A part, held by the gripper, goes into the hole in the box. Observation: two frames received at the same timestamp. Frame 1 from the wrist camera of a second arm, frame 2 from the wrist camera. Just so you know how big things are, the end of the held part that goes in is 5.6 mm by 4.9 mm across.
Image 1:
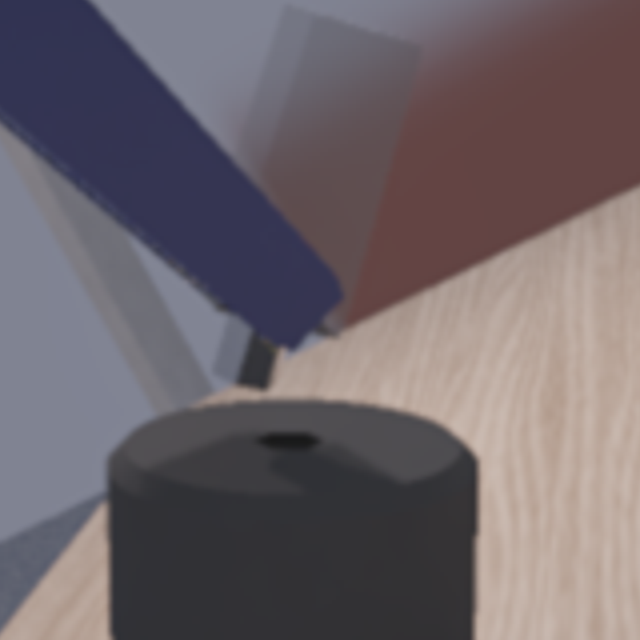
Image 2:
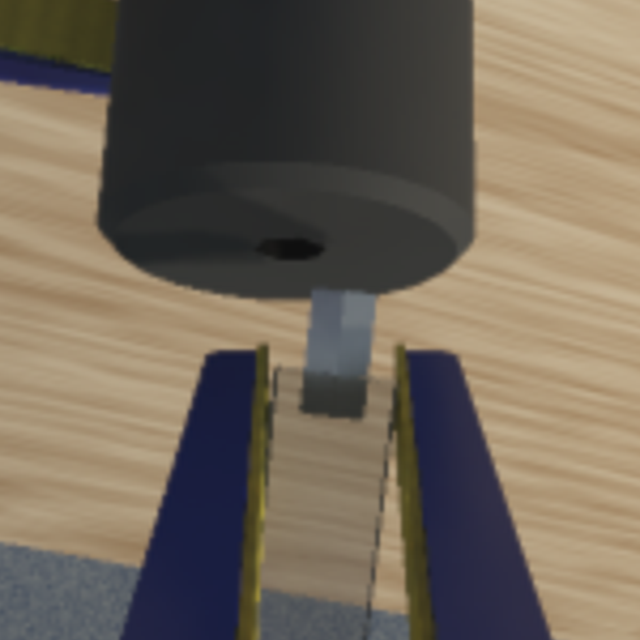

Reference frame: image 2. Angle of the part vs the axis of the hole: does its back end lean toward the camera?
no
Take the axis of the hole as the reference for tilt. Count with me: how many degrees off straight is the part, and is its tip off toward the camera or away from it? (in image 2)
16 degrees, toward the camera.
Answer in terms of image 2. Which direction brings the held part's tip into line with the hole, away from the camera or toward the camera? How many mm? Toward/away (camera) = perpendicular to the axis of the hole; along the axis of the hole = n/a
away, 2.7 mm
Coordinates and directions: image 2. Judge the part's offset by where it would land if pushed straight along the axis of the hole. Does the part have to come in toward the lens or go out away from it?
out
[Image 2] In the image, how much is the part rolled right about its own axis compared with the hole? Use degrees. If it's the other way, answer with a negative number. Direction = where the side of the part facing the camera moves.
-16
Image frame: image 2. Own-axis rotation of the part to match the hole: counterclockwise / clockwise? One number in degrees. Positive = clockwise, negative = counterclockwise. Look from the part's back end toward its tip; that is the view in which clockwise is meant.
16
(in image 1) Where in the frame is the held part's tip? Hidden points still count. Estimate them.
(242,380)
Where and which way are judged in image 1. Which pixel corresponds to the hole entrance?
(288,440)
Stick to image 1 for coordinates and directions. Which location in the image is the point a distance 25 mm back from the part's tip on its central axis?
(334,85)
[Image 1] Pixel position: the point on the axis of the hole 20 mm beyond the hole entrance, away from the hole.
(289,191)
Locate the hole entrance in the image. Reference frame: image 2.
(290,249)
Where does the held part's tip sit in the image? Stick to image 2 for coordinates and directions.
(345,291)
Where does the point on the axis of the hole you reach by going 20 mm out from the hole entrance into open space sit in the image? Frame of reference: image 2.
(278,515)
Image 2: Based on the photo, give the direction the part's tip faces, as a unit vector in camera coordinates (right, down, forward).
[0.11, -0.97, 0.23]
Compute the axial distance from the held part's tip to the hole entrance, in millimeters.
4.1 mm
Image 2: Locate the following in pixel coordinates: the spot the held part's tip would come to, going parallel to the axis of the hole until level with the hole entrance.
(346,239)
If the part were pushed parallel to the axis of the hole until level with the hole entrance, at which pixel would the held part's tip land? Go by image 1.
(242,428)
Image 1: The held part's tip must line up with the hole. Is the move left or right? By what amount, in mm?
right, 3.7 mm
